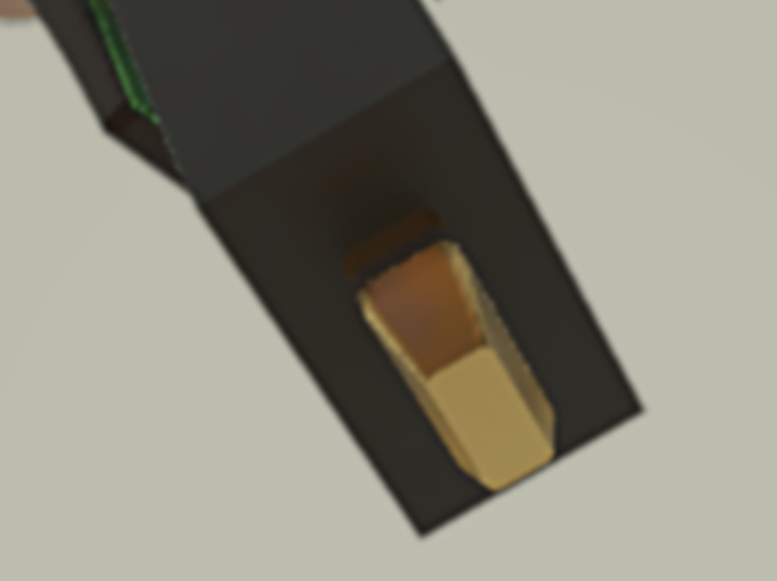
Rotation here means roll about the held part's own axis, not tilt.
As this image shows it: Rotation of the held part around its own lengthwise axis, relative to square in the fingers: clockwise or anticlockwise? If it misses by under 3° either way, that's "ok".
Clockwise
